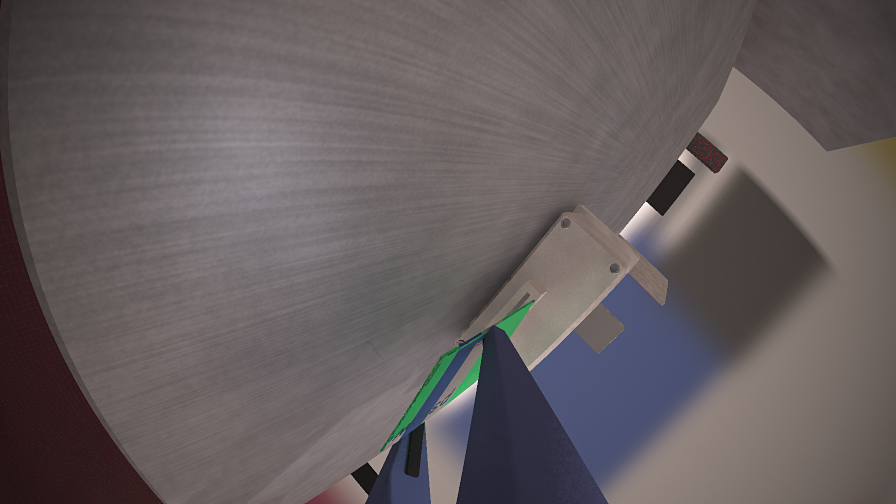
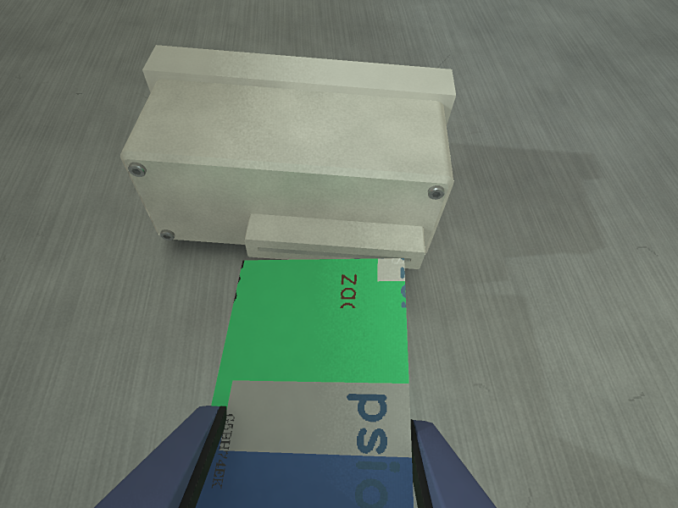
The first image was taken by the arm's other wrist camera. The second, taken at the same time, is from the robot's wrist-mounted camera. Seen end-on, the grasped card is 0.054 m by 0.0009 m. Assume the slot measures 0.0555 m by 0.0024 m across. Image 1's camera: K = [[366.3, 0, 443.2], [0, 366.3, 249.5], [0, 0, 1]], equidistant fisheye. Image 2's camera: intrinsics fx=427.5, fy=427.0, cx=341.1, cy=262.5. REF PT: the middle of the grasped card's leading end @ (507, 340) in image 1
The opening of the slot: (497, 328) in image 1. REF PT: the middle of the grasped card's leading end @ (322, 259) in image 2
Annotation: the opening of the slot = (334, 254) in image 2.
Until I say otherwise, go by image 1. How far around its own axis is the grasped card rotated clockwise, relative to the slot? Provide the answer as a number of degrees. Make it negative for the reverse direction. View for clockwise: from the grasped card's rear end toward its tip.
-9
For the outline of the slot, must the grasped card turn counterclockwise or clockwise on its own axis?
clockwise
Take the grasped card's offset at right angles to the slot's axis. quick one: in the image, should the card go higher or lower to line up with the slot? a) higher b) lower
a
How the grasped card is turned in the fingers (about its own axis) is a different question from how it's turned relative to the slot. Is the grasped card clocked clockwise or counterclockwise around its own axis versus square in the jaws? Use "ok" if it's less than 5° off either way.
counterclockwise
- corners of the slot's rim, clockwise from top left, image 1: (527, 291), (530, 295), (469, 359), (467, 356)
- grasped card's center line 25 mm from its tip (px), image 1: (486, 355)
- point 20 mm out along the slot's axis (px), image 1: (481, 338)
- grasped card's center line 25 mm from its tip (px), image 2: (315, 328)
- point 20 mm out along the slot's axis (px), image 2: (331, 303)
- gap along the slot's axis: 8.9 mm
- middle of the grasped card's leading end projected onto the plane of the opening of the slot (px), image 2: (324, 238)
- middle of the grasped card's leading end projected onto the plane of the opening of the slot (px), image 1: (513, 335)
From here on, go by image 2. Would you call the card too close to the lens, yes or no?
Yes
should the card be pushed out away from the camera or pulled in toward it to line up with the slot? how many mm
pushed out away from the camera, 9.3 mm
